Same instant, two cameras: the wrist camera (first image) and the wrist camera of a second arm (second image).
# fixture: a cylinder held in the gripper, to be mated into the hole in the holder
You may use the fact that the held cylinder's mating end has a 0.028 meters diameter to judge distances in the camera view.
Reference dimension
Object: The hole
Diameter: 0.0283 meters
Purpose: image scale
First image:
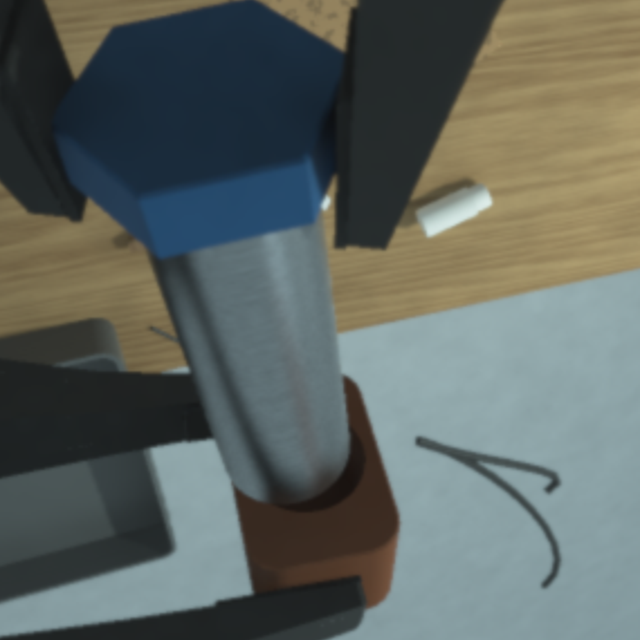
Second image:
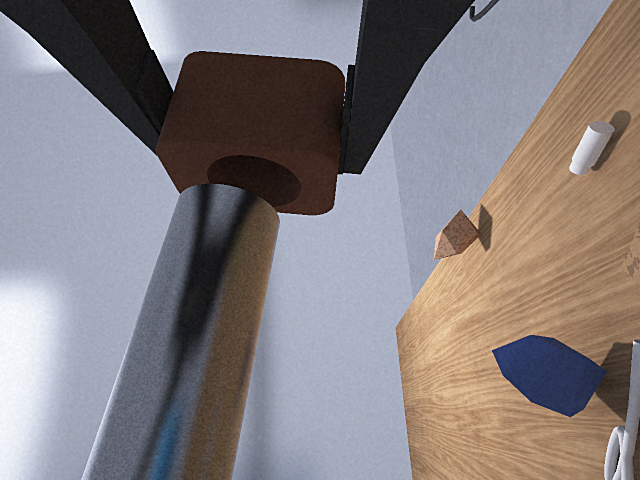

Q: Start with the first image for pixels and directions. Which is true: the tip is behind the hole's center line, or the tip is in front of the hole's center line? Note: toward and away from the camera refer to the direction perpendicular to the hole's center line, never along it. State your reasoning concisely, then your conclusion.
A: The first image: tip at [286, 451], hole at [305, 458]
The second image: tip at [231, 209], hole at [254, 183]
Let g be the gap along the axis, d the offset away from the first image's camera, and s the offset to the right in the first image
s ≈ -4.1 mm
In the first image it looks 1.9 mm out along the axis: 0.52 g + 0.86 d + 0.02 s = 1.9
In the second image it looks 8.1 mm out along the axis: 0.86 g - 0.03 d + 0.51 s = 8.1
Solving: g = 11.7 mm, d = -4.8 mm
So: in front

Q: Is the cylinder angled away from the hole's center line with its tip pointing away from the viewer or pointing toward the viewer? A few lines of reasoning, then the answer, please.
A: If it were straight, the cylinder would be seen about 32° from end-on
It's seen about 30° from end-on
Its tail end leans 32 - 30 = 2° toward the viewer, so its tip points away from the viewer
So: away

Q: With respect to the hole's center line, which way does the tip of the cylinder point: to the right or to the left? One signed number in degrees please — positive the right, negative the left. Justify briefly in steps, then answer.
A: Tip at [286, 451]
50 mm back along its center line: [253, 311]
If it were straight, that would be at [276, 301]
The difference has a component of 23.0 px to the left
At about 5.73 px/mm, that's 23.0 / 5.73 = 4.0 mm
Its tail end leans asin(4.0 / 50) = 5° that way, so its tip points to the right
So: 5
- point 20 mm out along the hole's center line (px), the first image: [303, 411]
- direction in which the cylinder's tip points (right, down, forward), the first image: [0.09, 0.55, 0.83]
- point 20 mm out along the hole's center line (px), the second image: [243, 244]
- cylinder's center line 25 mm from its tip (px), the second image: [209, 292]
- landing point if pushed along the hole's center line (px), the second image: [238, 173]
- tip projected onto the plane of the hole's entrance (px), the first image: [288, 477]

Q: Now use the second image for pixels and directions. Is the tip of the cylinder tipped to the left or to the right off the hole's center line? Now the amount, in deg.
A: 2° right

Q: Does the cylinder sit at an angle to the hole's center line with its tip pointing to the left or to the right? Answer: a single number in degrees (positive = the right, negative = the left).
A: 2
